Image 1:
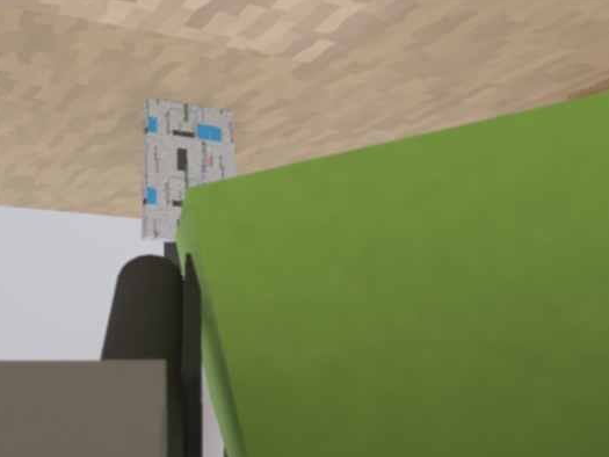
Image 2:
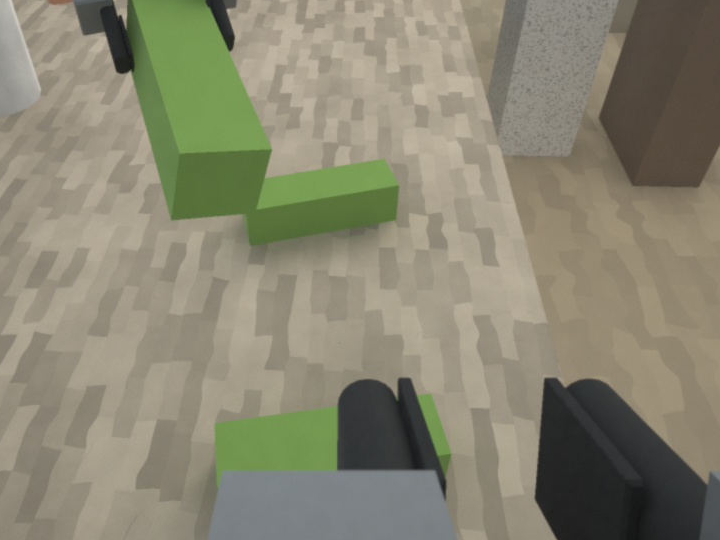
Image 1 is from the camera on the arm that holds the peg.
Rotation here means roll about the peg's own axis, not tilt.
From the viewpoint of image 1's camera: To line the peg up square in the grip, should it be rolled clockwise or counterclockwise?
clockwise

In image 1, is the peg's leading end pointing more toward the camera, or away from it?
away

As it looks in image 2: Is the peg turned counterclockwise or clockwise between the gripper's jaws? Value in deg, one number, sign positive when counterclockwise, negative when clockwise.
-13
